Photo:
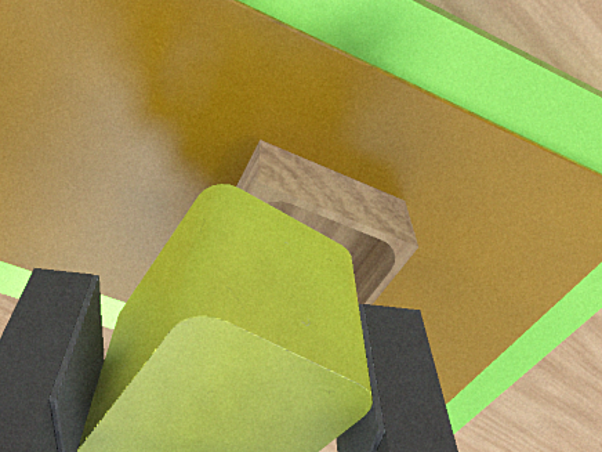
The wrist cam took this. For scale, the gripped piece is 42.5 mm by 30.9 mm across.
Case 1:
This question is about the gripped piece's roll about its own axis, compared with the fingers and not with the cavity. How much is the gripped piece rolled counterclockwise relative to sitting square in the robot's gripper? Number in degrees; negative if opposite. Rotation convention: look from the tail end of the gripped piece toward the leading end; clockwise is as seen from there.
-25.3

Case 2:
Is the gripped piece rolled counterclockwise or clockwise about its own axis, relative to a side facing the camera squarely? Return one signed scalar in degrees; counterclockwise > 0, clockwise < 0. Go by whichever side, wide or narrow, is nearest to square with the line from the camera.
-26.4

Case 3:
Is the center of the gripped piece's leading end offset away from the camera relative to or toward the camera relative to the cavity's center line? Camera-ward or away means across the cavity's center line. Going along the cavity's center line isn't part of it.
toward

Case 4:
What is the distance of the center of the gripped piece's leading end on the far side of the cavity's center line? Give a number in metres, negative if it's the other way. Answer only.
-0.0148

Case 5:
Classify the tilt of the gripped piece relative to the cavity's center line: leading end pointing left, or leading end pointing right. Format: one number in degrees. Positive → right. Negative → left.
0.4

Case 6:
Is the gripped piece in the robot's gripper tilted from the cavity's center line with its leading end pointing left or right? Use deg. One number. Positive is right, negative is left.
0.4

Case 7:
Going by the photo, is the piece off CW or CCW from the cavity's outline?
It's off 8.1° CW.

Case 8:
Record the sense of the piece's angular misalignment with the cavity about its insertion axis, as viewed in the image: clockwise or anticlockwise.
clockwise
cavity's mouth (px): [287, 295]
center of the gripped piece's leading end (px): [228, 294]
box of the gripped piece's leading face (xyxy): [109, 173, 363, 384]
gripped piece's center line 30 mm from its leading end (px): [214, 426]
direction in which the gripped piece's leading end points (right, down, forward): [0.05, -0.64, 0.77]
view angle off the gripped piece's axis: 42.0°
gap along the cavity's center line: 0.0164 m
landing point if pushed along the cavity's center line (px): [233, 242]
